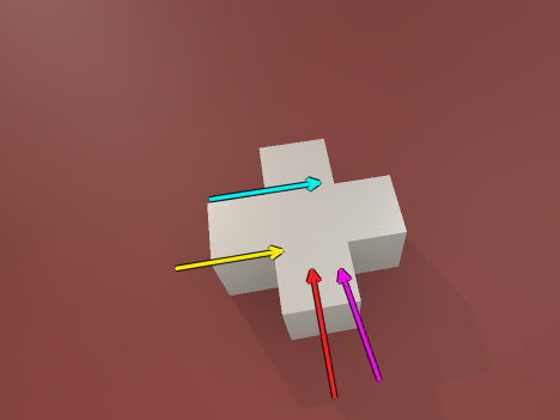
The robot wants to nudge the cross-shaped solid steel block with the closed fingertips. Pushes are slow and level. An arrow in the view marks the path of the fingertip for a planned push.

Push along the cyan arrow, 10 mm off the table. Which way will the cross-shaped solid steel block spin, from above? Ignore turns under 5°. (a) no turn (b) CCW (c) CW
c
